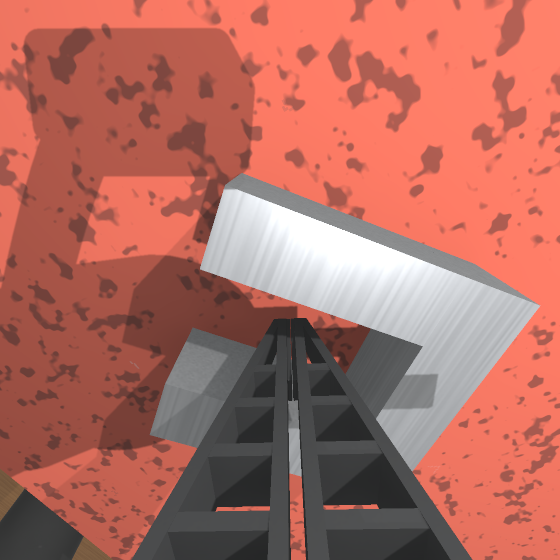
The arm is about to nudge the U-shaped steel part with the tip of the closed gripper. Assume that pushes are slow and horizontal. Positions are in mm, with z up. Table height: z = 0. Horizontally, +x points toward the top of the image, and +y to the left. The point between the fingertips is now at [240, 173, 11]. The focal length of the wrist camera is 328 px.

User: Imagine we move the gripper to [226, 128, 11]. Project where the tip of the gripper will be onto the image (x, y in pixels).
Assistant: [413, 359]

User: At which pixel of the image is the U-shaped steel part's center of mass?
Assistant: [335, 350]

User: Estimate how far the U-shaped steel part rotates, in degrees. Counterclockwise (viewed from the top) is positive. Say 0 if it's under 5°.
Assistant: 0
